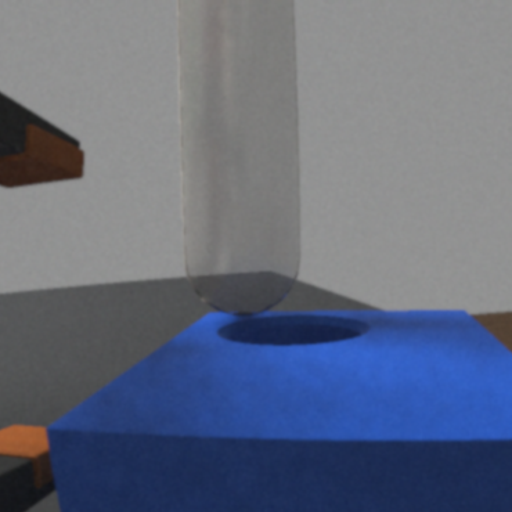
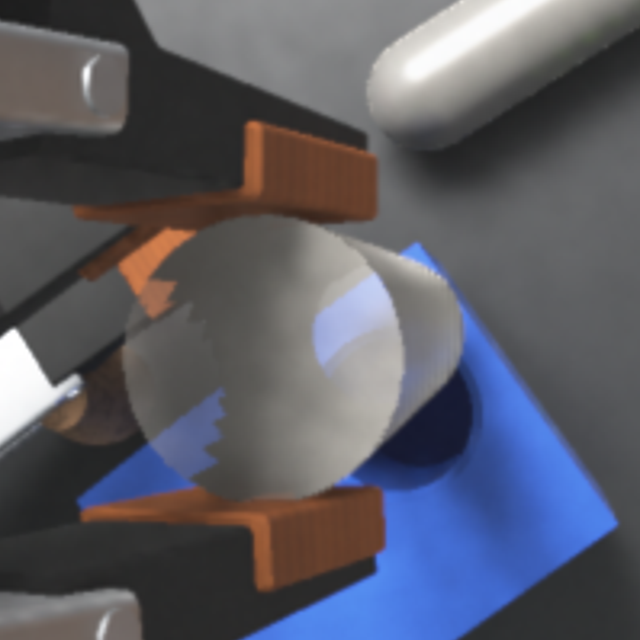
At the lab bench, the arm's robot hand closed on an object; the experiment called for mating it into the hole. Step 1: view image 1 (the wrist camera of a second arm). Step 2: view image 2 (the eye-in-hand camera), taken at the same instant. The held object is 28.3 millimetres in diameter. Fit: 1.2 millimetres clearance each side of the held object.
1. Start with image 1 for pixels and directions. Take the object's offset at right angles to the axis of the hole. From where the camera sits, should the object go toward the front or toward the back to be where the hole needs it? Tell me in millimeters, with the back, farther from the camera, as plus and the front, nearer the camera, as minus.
-12 mm

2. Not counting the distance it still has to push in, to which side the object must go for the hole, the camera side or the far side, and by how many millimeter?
To the camera side, 12 mm.

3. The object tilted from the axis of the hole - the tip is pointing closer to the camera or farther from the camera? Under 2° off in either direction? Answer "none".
none
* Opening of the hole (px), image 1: [293, 328]
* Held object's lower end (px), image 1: [243, 314]
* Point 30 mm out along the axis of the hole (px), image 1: [288, 194]
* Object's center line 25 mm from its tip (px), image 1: [241, 212]
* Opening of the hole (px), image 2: [395, 415]
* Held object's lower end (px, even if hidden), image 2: [396, 330]
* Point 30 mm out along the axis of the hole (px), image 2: [376, 424]
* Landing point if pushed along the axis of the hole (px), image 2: [397, 330]
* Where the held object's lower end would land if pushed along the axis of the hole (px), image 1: [243, 320]
